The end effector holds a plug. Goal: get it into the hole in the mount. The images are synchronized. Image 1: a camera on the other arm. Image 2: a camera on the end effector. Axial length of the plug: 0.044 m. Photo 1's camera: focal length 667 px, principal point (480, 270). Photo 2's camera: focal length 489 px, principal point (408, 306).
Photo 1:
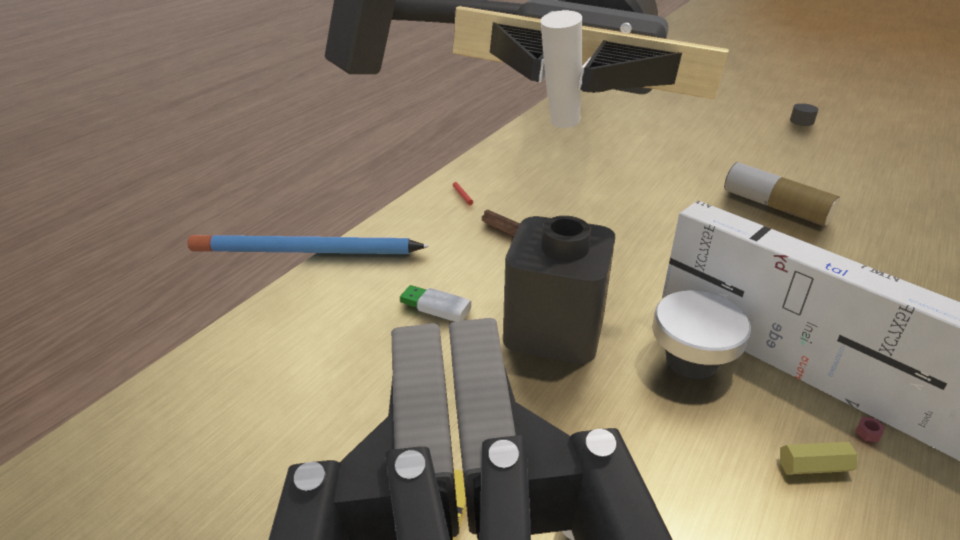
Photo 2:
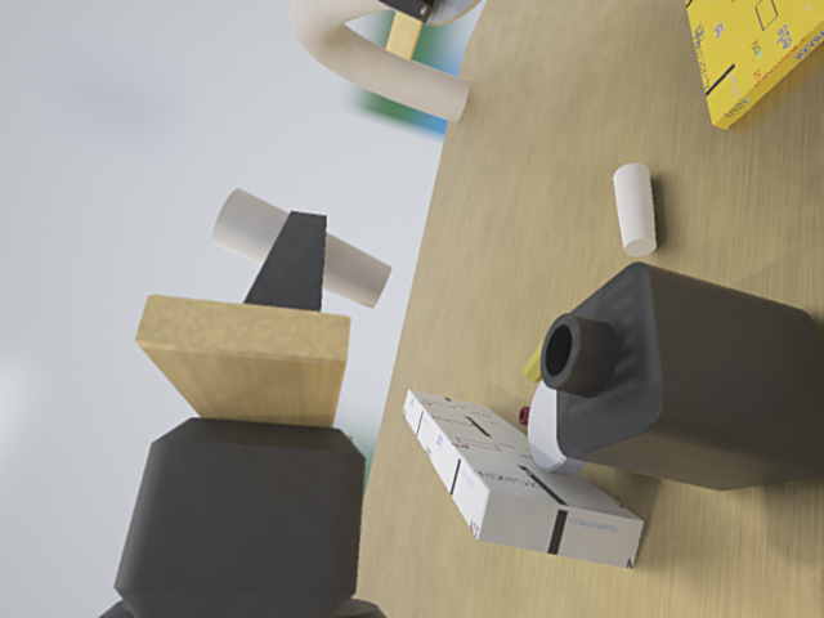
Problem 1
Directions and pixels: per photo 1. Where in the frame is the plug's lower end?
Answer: (565, 120)
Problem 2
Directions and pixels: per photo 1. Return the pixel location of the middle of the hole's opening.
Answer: (566, 227)
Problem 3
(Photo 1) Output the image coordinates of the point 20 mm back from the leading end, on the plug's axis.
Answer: (563, 76)
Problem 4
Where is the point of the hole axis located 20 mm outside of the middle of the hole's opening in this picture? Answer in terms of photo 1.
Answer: (570, 190)
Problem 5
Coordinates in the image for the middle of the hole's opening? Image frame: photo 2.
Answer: (558, 350)
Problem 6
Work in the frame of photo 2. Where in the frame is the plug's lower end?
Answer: (382, 287)
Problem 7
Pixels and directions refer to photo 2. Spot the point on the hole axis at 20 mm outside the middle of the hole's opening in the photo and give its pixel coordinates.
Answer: (493, 333)
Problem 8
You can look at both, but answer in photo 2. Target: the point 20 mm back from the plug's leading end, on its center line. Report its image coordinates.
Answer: (313, 255)
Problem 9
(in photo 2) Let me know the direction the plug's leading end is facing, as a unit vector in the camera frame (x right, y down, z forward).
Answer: [0.90, 0.41, 0.15]
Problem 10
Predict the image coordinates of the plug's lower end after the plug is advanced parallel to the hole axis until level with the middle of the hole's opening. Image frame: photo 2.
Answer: (566, 335)
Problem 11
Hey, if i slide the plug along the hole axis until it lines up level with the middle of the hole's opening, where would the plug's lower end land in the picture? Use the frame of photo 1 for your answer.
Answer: (556, 228)
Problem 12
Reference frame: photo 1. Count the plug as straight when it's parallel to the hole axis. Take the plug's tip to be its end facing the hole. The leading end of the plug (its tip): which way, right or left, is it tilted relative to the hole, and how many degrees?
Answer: Right, 6°
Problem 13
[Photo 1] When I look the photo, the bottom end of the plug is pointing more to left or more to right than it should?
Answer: right
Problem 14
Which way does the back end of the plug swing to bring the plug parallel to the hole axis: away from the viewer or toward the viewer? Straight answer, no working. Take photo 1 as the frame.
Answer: Away
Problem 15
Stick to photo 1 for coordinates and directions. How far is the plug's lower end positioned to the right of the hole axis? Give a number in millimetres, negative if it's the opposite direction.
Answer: -4.9
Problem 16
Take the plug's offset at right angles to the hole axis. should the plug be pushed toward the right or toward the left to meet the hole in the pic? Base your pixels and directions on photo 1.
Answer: toward the right
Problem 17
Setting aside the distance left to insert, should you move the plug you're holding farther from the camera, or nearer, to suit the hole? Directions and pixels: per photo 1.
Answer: Farther
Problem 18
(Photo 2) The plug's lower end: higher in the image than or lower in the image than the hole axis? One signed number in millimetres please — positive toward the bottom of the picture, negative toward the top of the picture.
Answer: -4.6
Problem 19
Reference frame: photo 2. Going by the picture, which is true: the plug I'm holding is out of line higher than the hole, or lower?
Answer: higher
